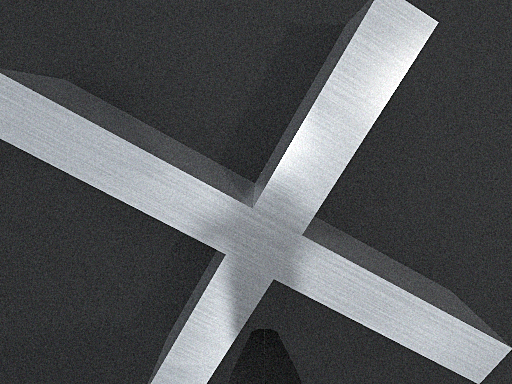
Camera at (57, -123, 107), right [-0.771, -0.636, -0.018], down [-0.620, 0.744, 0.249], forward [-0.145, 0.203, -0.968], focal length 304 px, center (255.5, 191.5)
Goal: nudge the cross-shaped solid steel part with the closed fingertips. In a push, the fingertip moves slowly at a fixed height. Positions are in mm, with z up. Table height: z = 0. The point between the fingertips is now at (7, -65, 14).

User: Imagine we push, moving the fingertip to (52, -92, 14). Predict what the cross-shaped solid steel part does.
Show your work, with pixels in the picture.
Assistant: The push goes from (264, 334) to (210, 199).
In the picture, it goes mostly up.
The center of mass is at (263, 225).
The push's line passes left of the center of mass.
Pushing up, left of the center of mass, turns it clockwise.
Answer: It slides, and turns clockwise by about 25° (seen from above).
